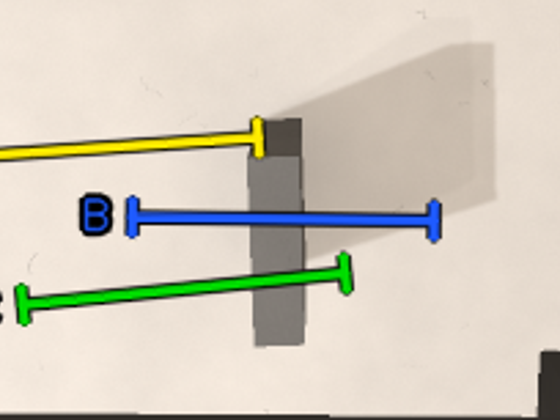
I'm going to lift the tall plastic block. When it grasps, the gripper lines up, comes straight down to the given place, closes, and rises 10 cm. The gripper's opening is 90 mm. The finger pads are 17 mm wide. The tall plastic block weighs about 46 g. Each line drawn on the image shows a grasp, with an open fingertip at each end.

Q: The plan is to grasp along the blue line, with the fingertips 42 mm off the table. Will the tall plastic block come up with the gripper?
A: Yes.
